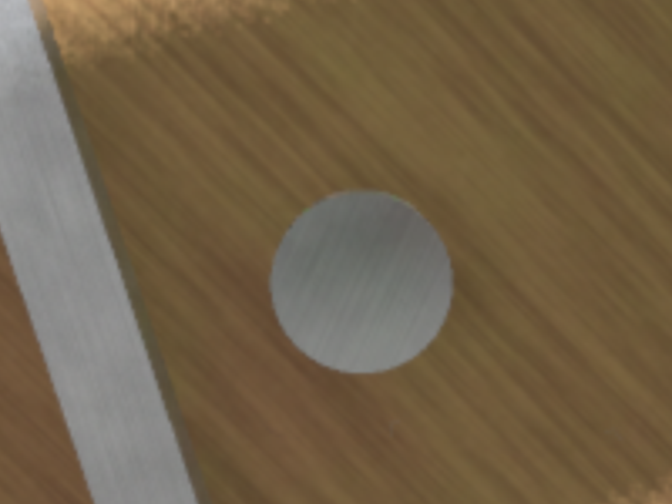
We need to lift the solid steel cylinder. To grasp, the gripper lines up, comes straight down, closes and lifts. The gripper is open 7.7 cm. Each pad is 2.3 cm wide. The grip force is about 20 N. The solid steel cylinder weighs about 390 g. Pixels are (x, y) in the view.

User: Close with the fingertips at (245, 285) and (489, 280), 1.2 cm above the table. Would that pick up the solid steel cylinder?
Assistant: Yes
